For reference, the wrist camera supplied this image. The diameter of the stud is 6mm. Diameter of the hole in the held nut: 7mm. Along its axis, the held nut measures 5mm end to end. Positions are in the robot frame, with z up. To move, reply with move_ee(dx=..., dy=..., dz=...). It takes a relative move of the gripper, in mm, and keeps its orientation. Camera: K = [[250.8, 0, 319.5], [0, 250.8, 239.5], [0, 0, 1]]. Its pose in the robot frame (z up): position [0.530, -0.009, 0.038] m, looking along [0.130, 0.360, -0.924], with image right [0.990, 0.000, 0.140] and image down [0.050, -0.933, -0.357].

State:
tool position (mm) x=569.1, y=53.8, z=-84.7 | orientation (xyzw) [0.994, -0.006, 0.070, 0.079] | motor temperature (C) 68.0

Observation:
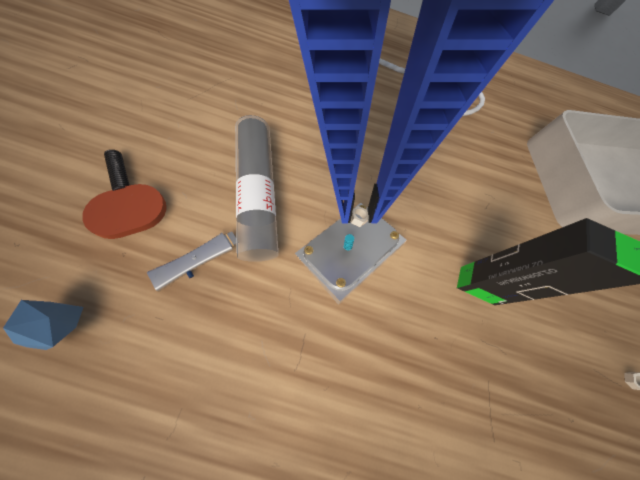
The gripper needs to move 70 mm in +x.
move_ee(dx=70.0, dy=0.0, dz=0.0)

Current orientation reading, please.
[0.994, -0.006, 0.070, 0.079]
